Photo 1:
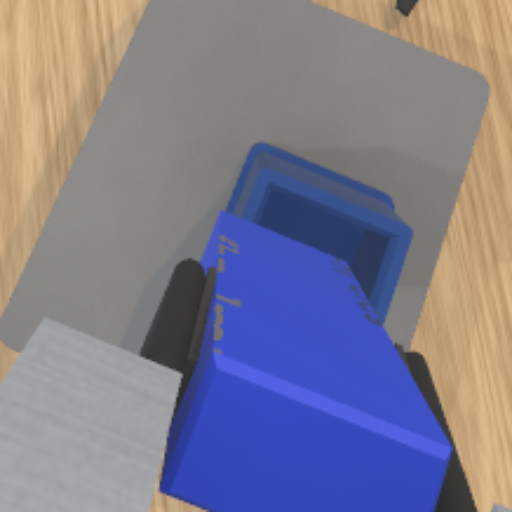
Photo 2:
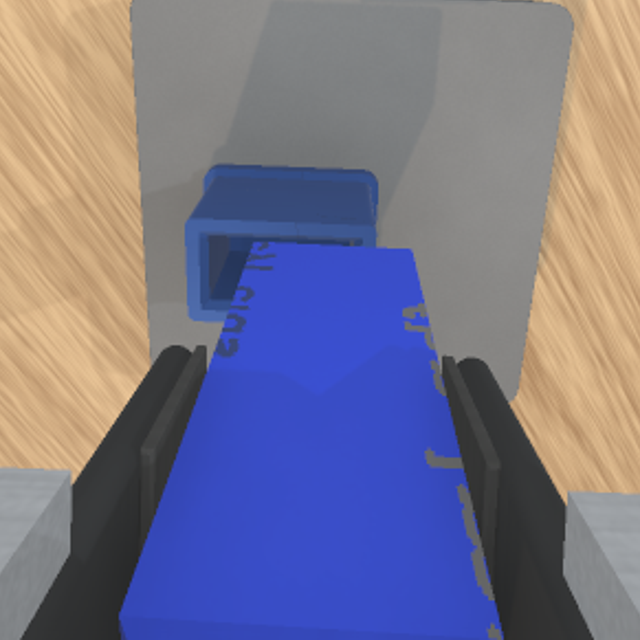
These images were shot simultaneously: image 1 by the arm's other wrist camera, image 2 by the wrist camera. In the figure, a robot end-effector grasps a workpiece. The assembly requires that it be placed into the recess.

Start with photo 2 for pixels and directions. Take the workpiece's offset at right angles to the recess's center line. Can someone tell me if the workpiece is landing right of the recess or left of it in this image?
It's landing right of it.
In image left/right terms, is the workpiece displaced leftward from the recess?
No
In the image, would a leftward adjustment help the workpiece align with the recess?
Yes
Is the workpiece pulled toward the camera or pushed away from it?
pulled
